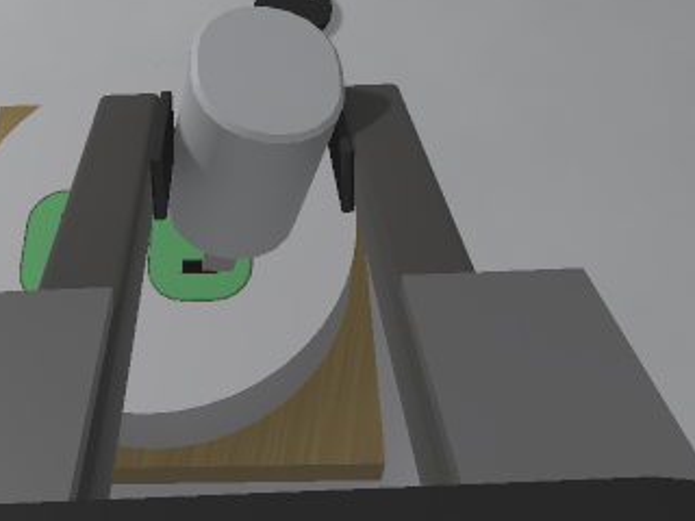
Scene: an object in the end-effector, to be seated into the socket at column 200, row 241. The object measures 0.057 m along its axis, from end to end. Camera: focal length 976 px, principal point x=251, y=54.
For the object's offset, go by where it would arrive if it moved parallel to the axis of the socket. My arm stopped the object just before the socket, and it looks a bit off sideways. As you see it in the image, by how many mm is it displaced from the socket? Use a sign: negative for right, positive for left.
-3.4 mm
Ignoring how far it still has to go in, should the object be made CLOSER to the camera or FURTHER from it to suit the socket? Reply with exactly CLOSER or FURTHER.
FURTHER
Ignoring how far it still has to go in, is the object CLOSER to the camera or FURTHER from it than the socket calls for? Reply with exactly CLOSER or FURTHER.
CLOSER
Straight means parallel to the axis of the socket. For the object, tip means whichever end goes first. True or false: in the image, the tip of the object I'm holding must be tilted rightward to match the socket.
True
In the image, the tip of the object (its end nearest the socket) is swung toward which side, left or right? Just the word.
left
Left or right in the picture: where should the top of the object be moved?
Left
